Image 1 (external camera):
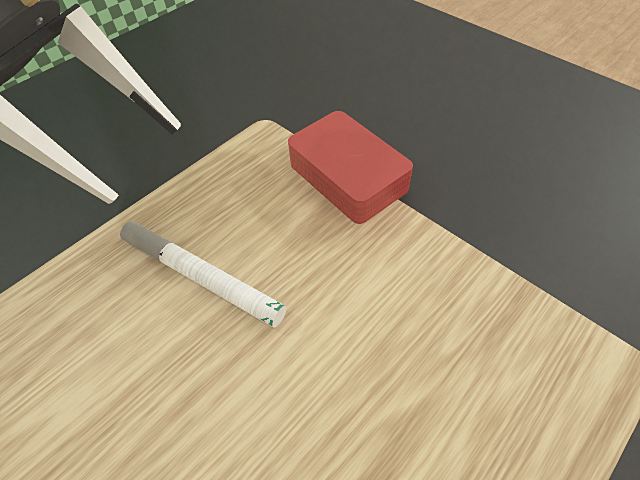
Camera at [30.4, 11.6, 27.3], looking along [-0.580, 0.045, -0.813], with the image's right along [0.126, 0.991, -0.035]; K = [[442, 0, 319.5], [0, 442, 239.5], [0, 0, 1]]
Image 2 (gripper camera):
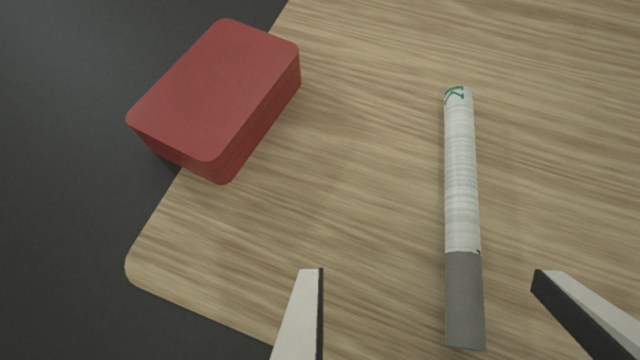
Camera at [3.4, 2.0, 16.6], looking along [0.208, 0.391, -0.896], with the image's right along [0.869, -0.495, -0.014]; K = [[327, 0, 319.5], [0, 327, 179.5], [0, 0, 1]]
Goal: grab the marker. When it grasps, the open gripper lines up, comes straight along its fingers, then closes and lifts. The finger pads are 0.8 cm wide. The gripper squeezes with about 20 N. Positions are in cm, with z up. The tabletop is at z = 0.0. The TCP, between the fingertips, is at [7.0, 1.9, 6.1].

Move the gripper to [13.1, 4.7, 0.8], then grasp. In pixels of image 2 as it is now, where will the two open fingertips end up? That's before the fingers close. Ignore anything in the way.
[398, 190] and [520, 191]

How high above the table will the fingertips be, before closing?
0.8 cm

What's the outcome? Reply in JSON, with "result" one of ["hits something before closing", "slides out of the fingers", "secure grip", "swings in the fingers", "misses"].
{"result": "secure grip"}

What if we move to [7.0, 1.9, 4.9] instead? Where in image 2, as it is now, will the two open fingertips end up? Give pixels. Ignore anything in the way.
[323, 284] and [511, 285]

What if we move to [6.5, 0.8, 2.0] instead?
[325, 327] and [484, 329]

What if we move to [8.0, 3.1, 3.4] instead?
[330, 251] and [489, 252]

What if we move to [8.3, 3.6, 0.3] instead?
[329, 256] and [459, 257]

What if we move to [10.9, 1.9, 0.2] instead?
[391, 258] and [521, 259]

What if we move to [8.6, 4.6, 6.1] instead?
[323, 187] and [506, 188]

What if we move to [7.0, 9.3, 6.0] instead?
[232, 115] and [392, 114]

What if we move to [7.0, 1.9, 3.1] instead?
[323, 291] and [488, 292]
